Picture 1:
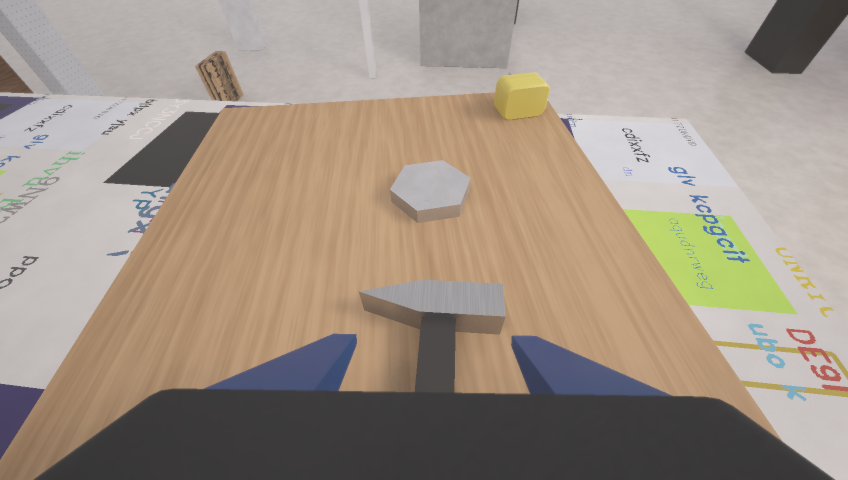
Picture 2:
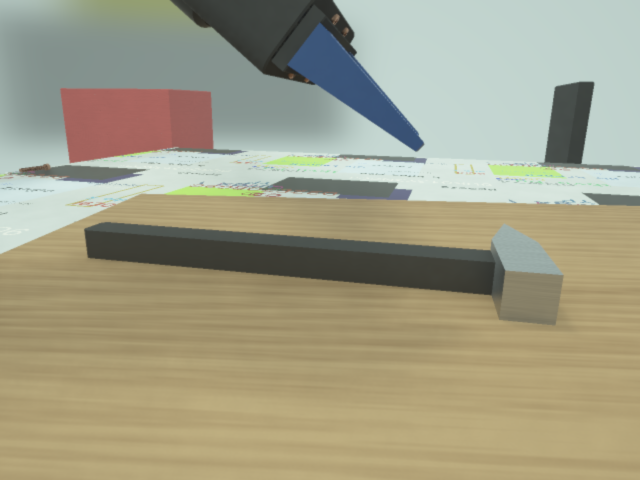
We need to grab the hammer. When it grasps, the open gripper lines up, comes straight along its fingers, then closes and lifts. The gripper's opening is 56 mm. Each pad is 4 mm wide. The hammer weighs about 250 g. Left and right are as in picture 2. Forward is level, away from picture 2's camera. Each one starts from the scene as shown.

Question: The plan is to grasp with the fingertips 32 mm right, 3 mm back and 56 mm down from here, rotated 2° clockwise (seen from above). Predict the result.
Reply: It's held firmly, and lifts cleanly.

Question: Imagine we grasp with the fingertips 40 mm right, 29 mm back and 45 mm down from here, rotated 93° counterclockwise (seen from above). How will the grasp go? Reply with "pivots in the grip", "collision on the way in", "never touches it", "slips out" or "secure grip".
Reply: secure grip

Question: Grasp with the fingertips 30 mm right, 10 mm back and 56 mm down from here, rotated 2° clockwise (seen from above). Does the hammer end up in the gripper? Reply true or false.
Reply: true

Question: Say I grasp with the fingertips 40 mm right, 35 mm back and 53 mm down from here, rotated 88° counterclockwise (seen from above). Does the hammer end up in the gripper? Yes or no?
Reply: Yes
